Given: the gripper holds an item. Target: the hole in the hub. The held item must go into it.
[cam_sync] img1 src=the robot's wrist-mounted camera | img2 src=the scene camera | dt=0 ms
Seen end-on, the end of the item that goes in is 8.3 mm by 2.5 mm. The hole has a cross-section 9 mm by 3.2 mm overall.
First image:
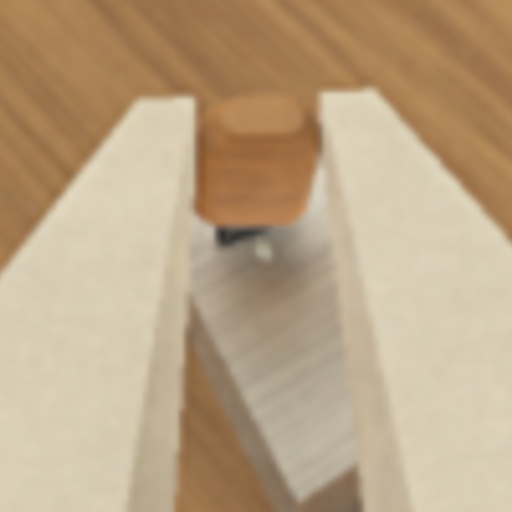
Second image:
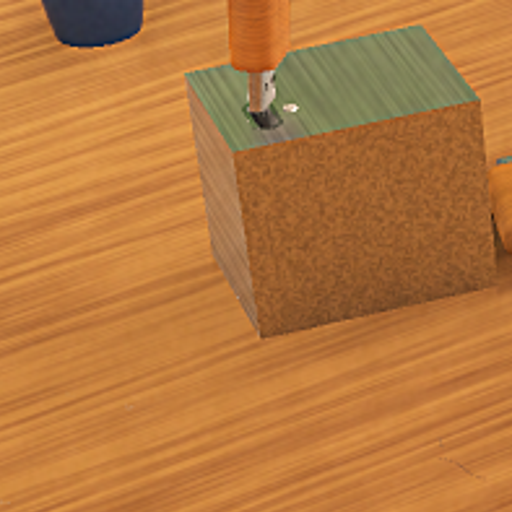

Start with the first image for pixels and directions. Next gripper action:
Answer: Tilt the item's upper end 6.0° left and 5.1° away from the camera, pivoting on its leading end. Roll it 27.4° counterclockwise, as seen from its upper end. Then slide it straight in.
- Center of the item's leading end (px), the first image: (246, 218)
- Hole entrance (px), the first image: (246, 222)
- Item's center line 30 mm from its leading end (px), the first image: (262, 124)
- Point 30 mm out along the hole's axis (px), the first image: (230, 111)
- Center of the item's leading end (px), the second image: (262, 104)
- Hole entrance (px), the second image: (262, 115)
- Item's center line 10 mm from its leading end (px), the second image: (259, 37)
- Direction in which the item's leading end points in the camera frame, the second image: [-0.02, 0.83, 0.56]
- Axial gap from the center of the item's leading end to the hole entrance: 1.7 mm
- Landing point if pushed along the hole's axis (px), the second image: (263, 115)
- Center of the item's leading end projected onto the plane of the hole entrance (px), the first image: (247, 223)
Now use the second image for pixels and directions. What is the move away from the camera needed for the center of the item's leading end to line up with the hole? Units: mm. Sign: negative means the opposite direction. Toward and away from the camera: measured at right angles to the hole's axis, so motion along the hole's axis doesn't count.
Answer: -0.1
